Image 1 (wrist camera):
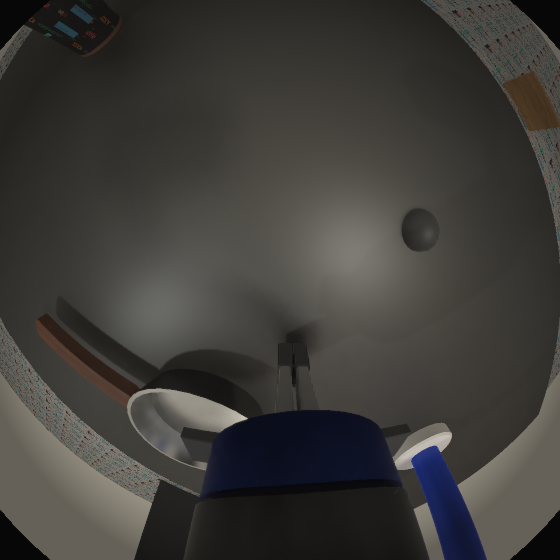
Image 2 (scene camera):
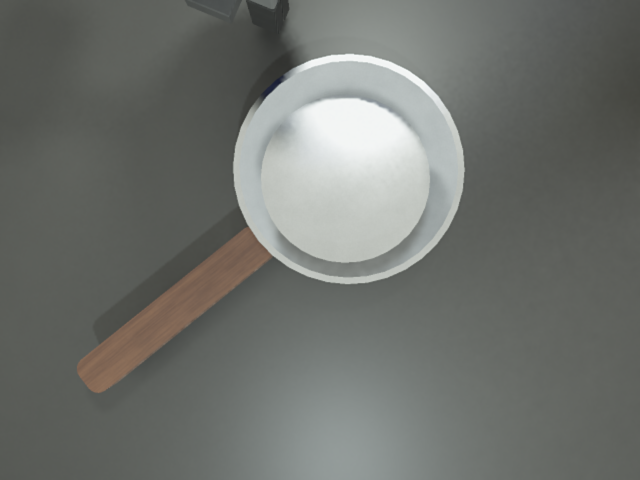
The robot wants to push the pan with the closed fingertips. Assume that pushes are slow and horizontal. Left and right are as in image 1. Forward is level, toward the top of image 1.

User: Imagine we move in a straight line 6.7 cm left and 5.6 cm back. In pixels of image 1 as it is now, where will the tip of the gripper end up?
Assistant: (209, 402)

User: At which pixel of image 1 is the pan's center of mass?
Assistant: (189, 417)

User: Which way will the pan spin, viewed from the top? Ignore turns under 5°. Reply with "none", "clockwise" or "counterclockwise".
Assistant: none

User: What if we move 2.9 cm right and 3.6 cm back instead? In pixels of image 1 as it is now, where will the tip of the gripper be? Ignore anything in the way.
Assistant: (327, 389)

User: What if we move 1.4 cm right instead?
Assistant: (312, 353)
